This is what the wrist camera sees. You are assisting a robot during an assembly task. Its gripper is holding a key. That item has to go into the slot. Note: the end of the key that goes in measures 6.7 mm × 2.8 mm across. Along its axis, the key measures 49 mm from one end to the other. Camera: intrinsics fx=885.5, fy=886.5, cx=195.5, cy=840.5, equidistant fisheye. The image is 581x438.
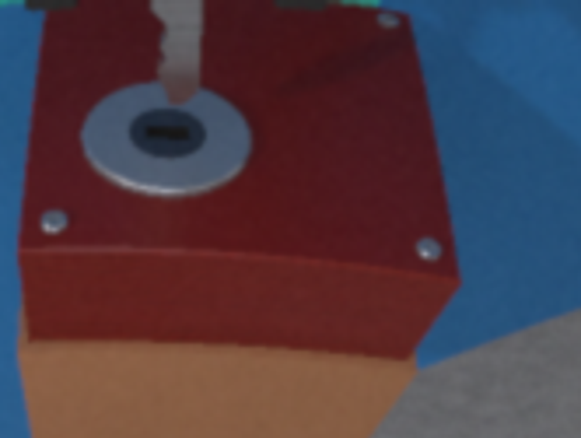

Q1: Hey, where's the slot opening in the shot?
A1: [167, 132]

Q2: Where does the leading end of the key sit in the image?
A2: [175, 99]

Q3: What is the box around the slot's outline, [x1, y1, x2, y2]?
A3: [145, 125, 189, 140]

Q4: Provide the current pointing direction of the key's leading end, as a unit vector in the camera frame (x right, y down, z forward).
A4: [-0.02, -0.04, 1.00]

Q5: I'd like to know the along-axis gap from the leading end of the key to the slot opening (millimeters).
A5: 10 mm

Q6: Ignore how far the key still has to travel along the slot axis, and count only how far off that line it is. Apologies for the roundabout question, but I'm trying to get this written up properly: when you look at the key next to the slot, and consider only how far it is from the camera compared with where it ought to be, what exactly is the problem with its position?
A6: It's too close to the camera

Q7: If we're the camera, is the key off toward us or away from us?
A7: toward us

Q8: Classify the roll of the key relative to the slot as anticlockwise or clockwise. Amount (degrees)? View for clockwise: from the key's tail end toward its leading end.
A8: Hard to tell from this view: somewhere between 18° clockwise and 13° anticlockwise. A closer look or another angle would help.

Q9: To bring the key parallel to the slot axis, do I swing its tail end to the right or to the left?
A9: right

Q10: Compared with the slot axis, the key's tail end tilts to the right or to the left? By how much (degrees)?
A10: left, 5°
